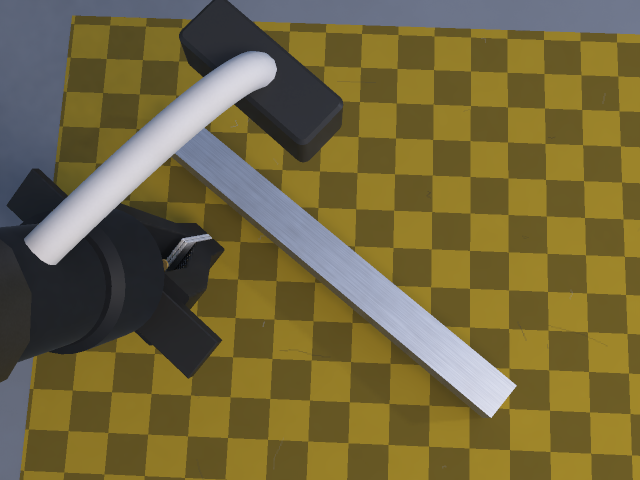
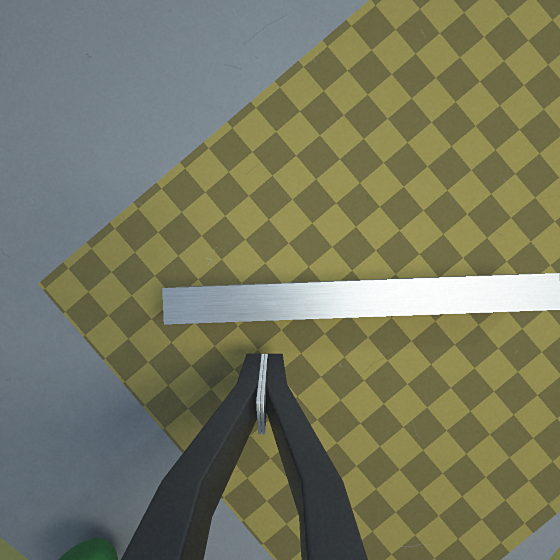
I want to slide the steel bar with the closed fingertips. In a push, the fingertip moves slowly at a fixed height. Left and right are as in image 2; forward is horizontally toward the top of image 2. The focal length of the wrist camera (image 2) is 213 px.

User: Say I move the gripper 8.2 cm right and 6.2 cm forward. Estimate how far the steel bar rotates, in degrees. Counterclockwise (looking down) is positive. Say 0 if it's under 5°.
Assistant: 0
